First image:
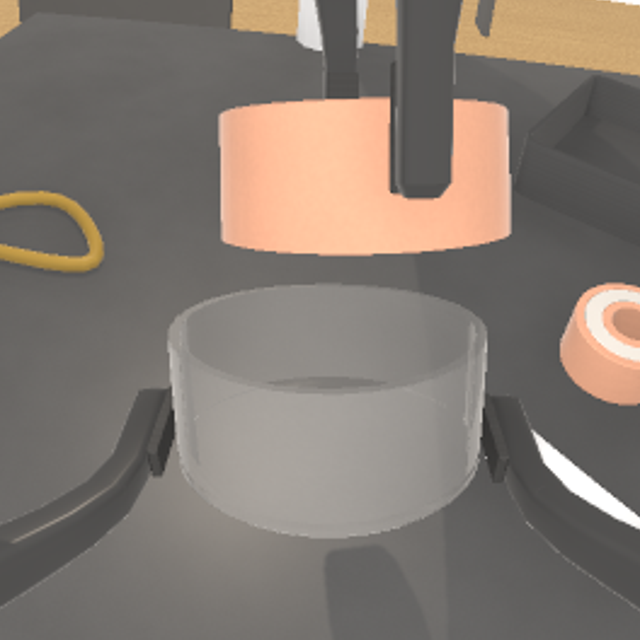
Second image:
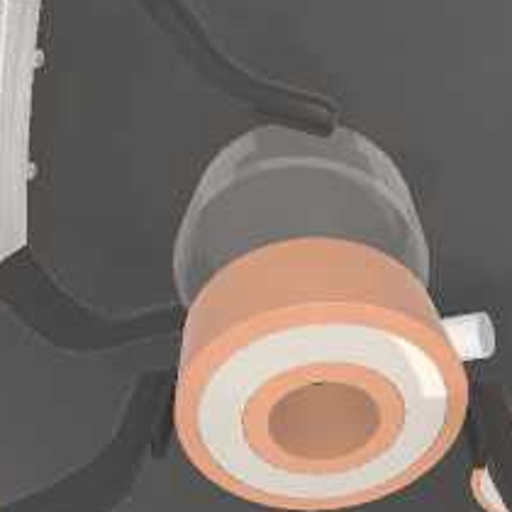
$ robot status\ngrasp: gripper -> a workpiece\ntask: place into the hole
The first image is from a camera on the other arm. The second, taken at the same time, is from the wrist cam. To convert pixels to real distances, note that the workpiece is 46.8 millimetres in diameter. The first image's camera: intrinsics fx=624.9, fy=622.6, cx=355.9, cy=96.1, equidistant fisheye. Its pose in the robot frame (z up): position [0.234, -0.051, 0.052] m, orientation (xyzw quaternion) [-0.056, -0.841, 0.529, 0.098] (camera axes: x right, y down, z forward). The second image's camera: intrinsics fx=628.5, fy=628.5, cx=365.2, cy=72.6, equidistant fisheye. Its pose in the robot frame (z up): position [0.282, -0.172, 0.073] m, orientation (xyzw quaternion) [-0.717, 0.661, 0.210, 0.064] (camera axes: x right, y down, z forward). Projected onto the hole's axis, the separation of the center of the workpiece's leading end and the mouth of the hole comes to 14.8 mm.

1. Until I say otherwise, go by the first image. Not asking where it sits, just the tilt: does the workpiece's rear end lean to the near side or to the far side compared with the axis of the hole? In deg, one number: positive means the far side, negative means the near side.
5
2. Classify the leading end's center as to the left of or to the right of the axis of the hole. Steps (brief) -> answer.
Leading end at (366, 234), hole at (327, 326)
Gap along the axis ≈ 14.8 mm
Pushed straight in, it lands at (365, 319)
Its miss has a component of 37.7 px right
Scale that way ≈ 6.09 px/mm
Offset = 37.7 / 6.09 = 6.2 mm
So: right
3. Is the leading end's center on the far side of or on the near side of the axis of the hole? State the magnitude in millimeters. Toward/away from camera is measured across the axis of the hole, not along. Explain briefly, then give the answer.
The first image: leading end at (366, 234), hole at (327, 326)
The second image: leading end at (312, 349), hole at (300, 276)
Let g be the gap along the axis, d the offset away from the first image's camera, and s the offset to the right in the first image
s ≈ 6.2 mm
In the first image it looks 15.1 mm out along the axis: 0.94 g + 0.34 d - 0.01 s = 15.1
In the second image it looks 2.5 mm across the axis (right is positive): 0.98 d - 0.17 s = 2.5
Solving: g = 14.8 mm, d = 3.6 mm
So: 3.6 mm to the far side
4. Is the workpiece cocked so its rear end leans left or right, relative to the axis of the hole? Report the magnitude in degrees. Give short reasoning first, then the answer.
Leading end at (366, 234)
10 mm back along its center line: (364, 173)
If it were straight, that would be at (366, 174)
The difference has a component of 1.5 px left
At about 6.16 px/mm, that's 1.5 / 6.16 = 0.2 mm
Its rear end leans asin(0.2 / 10) = 1° that way, so its leading end points right
So: 1 deg left
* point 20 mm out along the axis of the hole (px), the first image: (327, 206)
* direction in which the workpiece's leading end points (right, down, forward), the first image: [0.02, 0.99, -0.11]
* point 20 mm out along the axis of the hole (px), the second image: (298, 336)
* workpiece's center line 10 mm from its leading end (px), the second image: (317, 383)
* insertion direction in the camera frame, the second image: [-0.07, -0.22, 0.97]
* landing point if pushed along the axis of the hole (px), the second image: (312, 305)
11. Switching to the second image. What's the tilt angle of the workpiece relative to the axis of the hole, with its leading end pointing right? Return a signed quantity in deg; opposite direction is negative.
-5
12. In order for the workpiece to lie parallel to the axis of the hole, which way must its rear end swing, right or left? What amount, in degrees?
5 deg left
